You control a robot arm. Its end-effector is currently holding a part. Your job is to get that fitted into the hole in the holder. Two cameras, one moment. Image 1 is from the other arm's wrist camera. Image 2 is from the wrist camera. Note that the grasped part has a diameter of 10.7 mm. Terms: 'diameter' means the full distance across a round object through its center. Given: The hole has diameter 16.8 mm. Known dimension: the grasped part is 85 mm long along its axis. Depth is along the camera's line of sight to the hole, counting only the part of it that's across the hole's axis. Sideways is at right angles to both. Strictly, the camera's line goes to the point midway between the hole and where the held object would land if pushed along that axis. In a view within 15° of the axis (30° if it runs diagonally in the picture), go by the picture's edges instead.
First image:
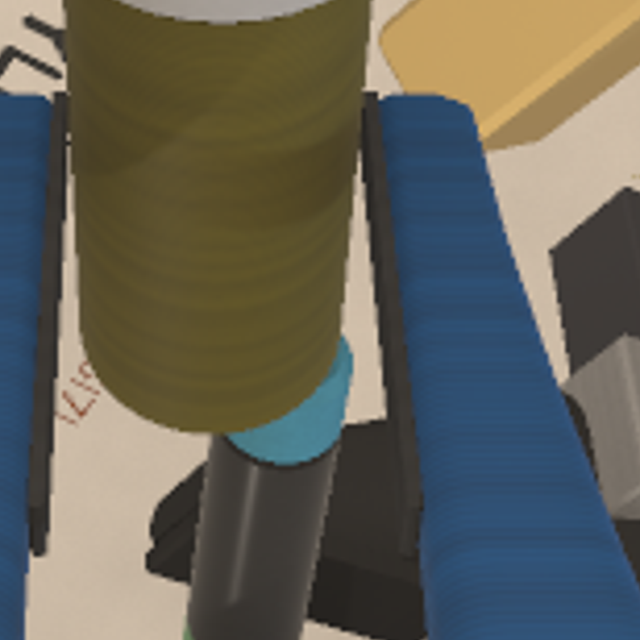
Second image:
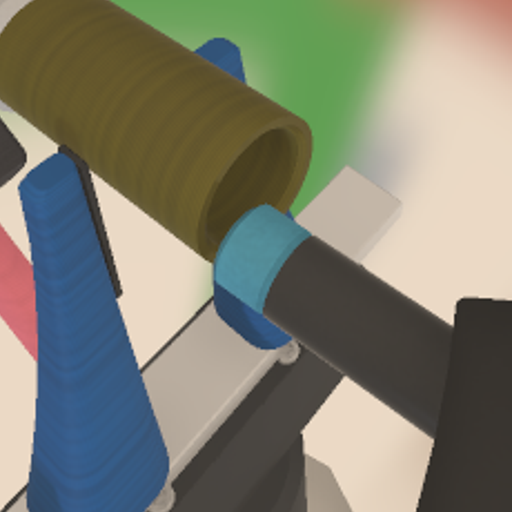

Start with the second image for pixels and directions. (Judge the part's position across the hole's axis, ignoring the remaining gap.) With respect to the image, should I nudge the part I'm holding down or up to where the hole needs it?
up
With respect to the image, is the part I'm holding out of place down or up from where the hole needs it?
down
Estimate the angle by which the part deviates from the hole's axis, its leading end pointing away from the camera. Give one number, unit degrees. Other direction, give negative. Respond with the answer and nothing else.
-8
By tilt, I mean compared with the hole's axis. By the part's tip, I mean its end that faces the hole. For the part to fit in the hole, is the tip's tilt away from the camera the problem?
No
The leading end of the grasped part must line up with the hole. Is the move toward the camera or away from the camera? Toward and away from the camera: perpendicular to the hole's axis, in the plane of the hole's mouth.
away
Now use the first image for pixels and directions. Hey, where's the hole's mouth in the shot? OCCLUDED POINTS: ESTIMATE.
(210, 317)
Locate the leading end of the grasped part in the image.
(289, 348)
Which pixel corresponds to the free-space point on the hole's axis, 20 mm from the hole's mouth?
(207, 453)
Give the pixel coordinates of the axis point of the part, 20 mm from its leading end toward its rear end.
(263, 503)
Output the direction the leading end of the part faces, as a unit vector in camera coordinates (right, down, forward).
[0.08, -0.82, -0.57]
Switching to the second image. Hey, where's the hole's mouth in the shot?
(259, 189)
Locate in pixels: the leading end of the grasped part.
(238, 239)
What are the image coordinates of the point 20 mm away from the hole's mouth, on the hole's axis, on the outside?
(376, 270)
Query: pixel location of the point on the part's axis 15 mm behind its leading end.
(333, 305)
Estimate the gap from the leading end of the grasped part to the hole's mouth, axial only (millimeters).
2.7
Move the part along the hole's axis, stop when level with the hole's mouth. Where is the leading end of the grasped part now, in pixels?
(223, 228)
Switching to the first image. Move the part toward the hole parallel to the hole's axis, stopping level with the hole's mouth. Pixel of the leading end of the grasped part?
(290, 328)
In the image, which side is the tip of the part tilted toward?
Right
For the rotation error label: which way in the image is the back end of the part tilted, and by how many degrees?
Left, 4°
